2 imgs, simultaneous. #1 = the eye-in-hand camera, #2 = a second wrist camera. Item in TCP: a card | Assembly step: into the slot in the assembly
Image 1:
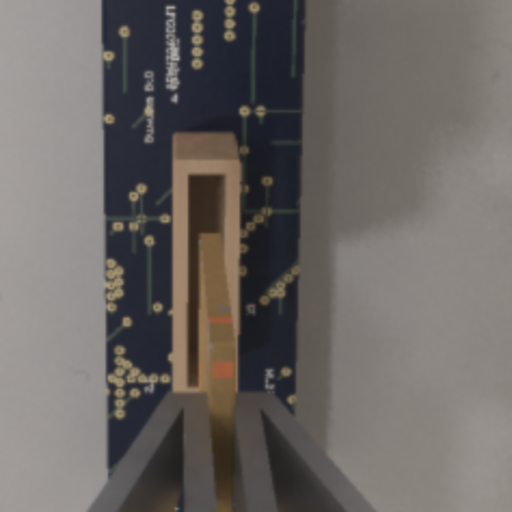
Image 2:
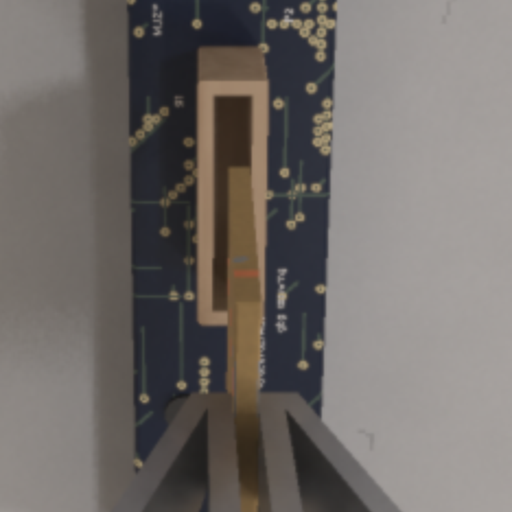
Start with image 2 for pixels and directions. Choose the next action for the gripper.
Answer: It's lined up and straight, so slide it straight in.
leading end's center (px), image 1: (209, 343)
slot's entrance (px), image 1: (205, 282)
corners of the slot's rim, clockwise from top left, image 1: (187, 173), (225, 173), (223, 387), (187, 387)
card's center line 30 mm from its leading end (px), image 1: (220, 467)
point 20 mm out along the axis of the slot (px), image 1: (210, 343)
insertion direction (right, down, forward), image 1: [0.00, -0.29, 0.96]
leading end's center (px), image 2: (238, 278)
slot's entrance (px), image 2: (232, 206)
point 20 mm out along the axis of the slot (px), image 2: (236, 278)
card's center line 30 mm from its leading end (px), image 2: (245, 423)
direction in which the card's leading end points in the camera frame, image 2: [0.01, -0.38, 0.92]
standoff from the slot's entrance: 20.0 mm
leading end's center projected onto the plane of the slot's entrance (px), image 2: (233, 206)
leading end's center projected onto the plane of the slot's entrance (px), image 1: (204, 282)
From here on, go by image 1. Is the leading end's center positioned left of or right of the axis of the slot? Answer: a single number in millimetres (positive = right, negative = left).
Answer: -0.1
